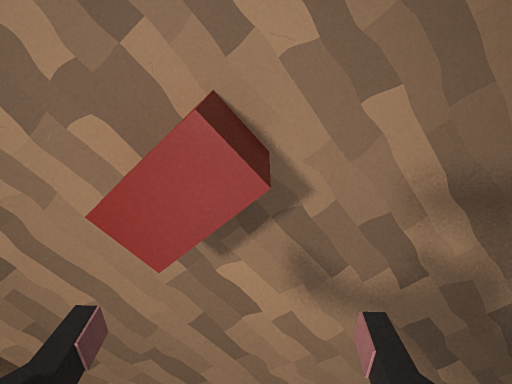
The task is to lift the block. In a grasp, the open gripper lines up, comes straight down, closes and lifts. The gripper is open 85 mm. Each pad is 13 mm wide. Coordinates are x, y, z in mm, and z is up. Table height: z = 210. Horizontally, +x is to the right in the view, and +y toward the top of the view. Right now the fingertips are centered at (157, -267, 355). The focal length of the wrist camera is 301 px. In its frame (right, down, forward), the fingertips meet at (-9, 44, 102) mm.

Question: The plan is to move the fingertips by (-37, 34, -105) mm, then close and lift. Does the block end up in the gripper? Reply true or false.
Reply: false

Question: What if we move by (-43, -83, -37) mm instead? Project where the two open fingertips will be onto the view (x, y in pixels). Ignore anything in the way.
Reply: (94, 361) and (240, 365)

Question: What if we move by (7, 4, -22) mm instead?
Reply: (146, 267) and (361, 271)
